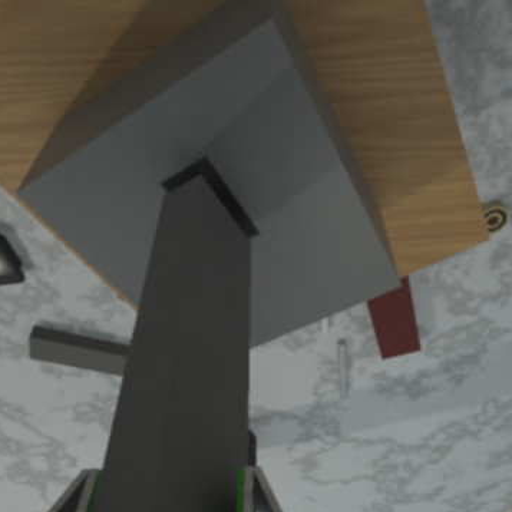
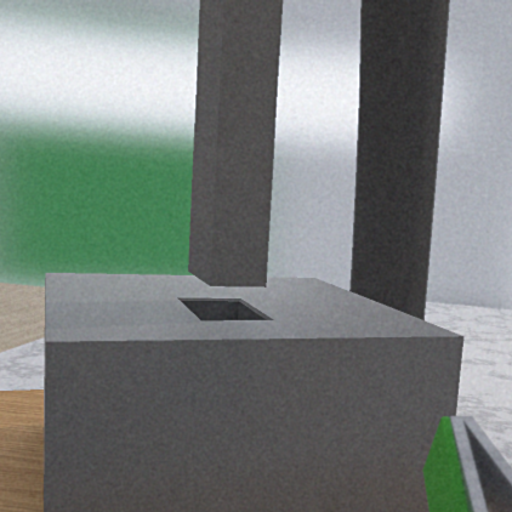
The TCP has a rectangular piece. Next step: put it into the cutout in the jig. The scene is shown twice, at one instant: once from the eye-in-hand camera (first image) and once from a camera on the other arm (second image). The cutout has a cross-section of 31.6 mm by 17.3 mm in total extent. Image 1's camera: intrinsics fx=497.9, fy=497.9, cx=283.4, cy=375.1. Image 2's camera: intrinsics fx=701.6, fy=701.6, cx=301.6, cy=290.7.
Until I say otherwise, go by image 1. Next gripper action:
It's lined up and straight, so slide it straight in.
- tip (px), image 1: (209, 220)
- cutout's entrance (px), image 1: (212, 209)
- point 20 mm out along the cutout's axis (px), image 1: (208, 245)
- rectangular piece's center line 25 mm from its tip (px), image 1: (204, 269)
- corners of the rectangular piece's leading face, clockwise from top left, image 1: (163, 196), (200, 174), (251, 243), (216, 260)
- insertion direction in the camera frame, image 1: [-0.03, -0.76, 0.64]
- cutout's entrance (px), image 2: (222, 308)
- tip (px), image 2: (224, 278)
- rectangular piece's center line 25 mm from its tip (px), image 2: (229, 183)
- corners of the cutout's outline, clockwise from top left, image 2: (180, 298), (238, 298), (271, 319), (203, 320)
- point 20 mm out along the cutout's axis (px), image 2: (226, 234)
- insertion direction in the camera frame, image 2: [-0.07, 0.99, 0.14]
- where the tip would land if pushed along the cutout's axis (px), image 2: (223, 309)
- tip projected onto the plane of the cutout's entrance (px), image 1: (210, 207)
